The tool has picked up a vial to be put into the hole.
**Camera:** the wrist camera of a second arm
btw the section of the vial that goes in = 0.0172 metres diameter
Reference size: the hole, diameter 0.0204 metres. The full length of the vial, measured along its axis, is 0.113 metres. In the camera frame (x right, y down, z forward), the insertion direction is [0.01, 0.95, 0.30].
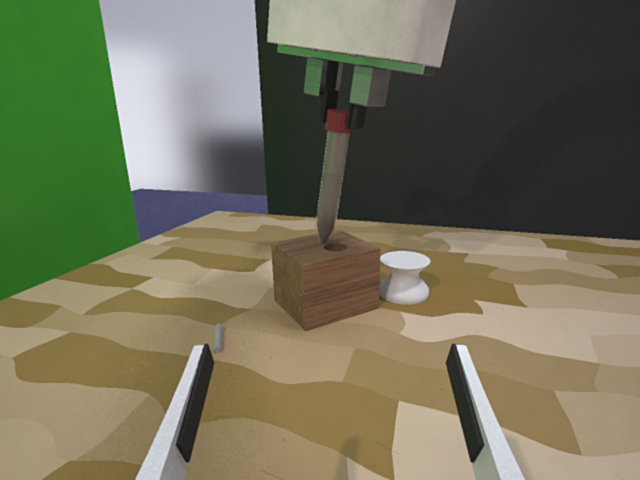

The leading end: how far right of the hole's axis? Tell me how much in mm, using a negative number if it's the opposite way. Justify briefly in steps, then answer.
Leading end at [322, 243], hole at [335, 247]
Gap along the axis ≈ 0.6 mm
Pushed straight in, it lands at [323, 244]
Its miss has a component of 12.5 px left
Scale that way ≈ 1.15 px/mm
Offset = 12.5 / 1.15 = 10.9 mm
Answer: -10.9
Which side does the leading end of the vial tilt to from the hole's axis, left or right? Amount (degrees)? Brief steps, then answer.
Leading end at [322, 243]
50 mm back along its center line: [330, 189]
If it were straight, that would be at [321, 187]
The difference has a component of 8.9 px right
At about 1.2 px/mm, that's 8.9 / 1.2 = 7.4 mm
Its top leans asin(7.4 / 50) = 9° that way, so its leading end points left
Answer: Left, 9 deg
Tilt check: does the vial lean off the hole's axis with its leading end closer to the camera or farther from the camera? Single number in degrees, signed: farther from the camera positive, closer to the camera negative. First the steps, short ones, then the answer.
If it were straight, the vial would be seen about 71° from end-on
It's seen about 65° from end-on
Its top leans 71 - 65 = 6° closer to the camera, so its leading end points farther from the camera
Answer: 6
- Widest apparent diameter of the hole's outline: 24 px
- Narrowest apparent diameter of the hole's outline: 8 px
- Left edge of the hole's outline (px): [323, 247]
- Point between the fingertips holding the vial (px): [339, 125]
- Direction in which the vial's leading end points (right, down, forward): [-0.13, 0.90, 0.41]
